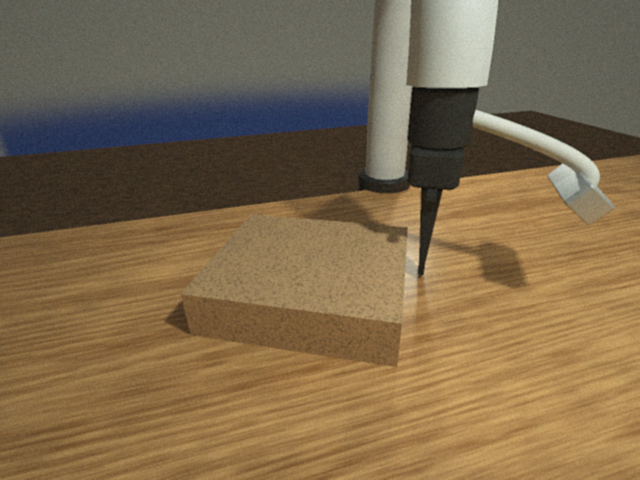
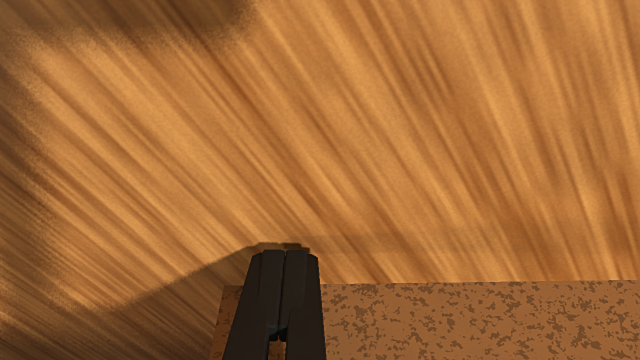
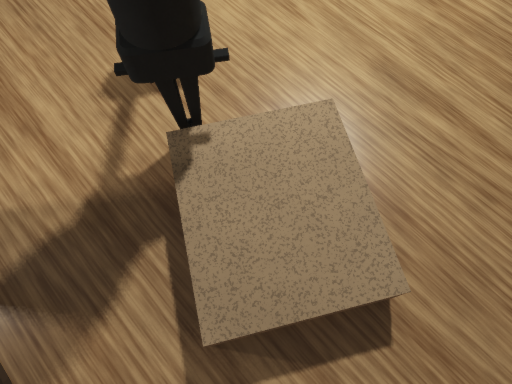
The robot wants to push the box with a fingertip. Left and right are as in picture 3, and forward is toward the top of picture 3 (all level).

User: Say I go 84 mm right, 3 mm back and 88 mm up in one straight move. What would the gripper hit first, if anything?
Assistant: Nothing
